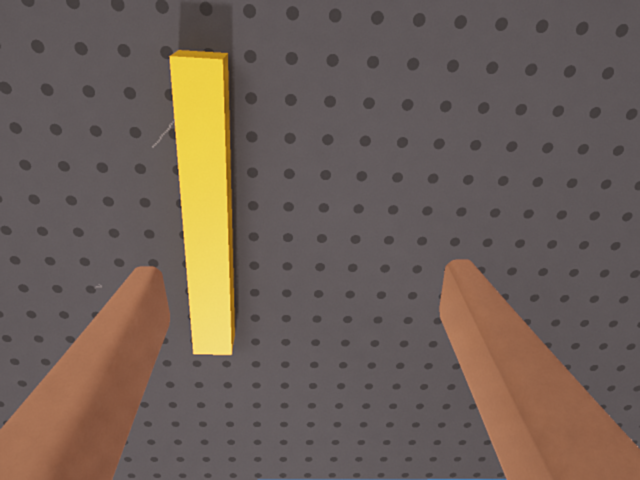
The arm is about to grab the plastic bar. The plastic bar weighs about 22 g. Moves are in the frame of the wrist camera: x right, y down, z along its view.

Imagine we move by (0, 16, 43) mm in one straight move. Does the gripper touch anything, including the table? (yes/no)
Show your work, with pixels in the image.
Path of the gripper's tip: (305, 291) to (309, 326)
Height above the table: 79 mm to 49 mm
Nothing is in the way.
Answer: no

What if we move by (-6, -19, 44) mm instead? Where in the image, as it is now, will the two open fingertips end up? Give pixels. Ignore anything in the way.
(190, 221) and (390, 217)

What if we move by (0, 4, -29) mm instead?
(112, 338) and (484, 328)

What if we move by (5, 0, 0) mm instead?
(186, 294) and (461, 288)
